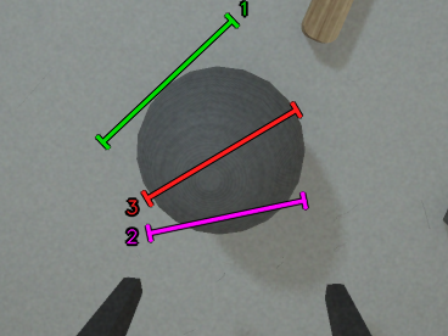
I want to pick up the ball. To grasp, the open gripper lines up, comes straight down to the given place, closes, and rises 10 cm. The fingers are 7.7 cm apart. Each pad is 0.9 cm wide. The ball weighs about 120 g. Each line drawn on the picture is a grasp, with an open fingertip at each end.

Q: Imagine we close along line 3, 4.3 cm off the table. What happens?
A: It's held firmly, and lifts cleanly.
